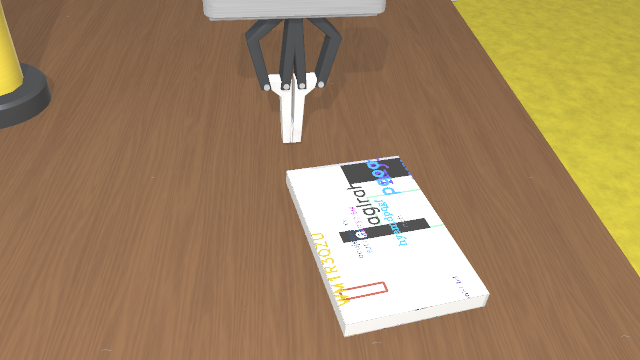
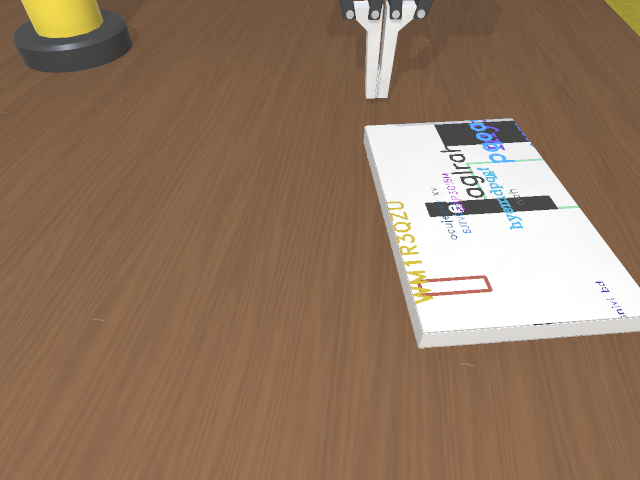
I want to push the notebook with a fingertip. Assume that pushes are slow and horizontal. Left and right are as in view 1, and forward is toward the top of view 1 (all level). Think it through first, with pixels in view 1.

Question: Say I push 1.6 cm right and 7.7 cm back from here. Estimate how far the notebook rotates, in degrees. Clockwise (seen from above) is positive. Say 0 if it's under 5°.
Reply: Center of mass: [375, 231]
Path: [290, 138] to [308, 199]
Looking along the push, its line passes 4.0 cm right of the center of mass.
Pushing on the right turns it counterclockwise.
Answer: -11
